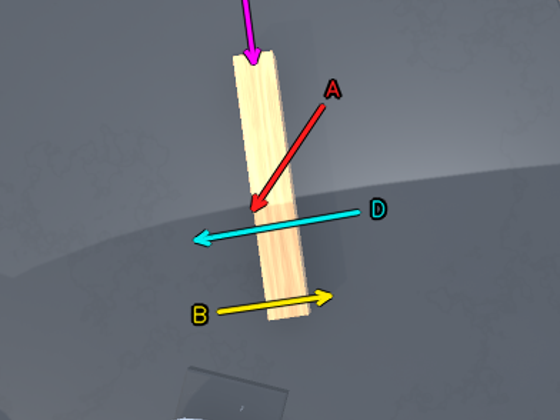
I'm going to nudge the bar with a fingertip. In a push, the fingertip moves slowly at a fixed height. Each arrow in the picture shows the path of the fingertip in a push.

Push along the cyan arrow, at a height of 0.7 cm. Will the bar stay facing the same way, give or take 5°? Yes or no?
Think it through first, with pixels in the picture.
The push goes from [358, 212] to [196, 240].
In the picture, it goes mostly left.
The center of mass is at [272, 185].
The push's line passes below the center of mass.
Pushing left, below the center of mass, turns it clockwise.
Answer: No
